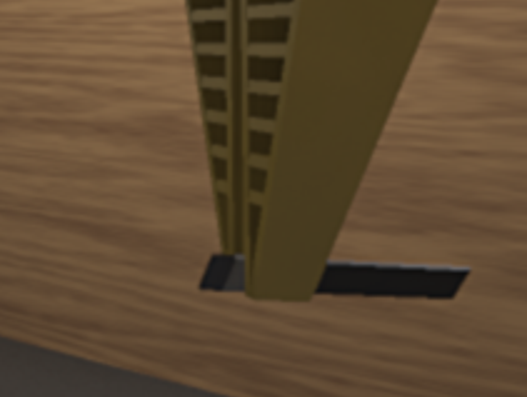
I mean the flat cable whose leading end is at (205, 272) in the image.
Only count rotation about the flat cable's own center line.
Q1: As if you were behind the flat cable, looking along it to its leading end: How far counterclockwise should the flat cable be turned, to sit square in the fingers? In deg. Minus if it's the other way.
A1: -32
